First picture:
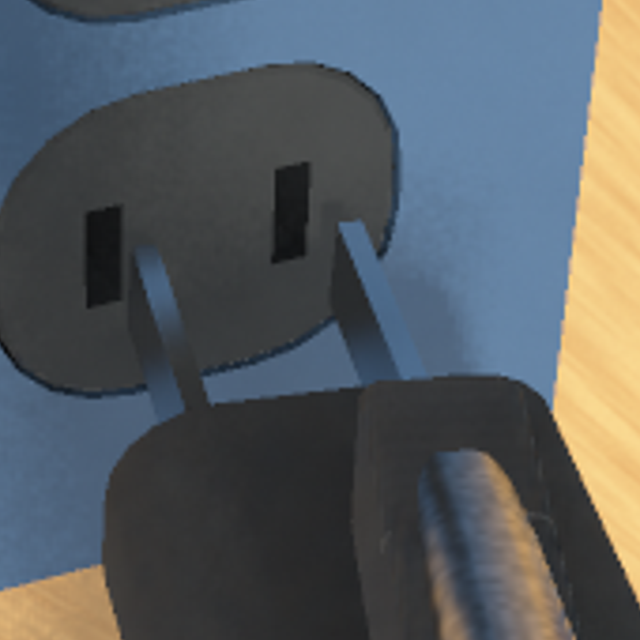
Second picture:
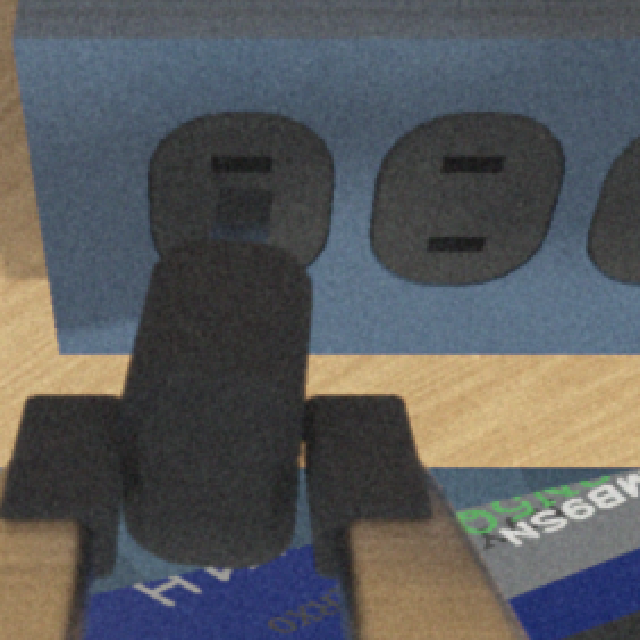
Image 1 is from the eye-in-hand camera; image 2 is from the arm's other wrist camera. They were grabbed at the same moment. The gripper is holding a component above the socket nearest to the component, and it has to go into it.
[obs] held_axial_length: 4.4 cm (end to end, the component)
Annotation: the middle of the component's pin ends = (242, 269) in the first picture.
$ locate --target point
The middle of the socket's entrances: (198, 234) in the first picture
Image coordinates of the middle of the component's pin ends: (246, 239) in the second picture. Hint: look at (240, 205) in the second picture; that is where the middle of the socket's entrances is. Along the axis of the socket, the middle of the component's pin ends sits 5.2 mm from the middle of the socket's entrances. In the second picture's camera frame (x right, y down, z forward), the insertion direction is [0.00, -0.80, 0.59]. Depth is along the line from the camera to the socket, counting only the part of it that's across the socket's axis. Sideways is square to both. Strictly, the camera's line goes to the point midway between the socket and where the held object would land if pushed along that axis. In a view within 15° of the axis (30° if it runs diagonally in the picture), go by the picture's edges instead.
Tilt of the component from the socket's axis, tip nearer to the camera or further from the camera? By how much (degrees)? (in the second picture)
11° further
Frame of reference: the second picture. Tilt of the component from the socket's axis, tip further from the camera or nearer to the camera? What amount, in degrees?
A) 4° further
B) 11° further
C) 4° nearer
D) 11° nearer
B
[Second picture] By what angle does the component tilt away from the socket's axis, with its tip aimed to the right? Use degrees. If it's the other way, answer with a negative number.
6
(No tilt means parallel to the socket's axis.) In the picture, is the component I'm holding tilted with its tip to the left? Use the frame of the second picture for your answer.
No
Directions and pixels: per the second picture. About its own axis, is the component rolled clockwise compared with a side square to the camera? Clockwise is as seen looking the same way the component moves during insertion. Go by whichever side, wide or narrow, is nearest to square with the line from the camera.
no
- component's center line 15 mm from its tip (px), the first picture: (304, 437)
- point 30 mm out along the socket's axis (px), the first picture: (420, 520)
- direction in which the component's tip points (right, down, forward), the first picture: [-0.18, -0.68, 0.71]
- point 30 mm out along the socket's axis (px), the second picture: (243, 395)
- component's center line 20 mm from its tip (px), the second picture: (230, 340)
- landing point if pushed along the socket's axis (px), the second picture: (245, 209)
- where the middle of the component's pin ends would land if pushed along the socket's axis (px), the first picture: (207, 224)
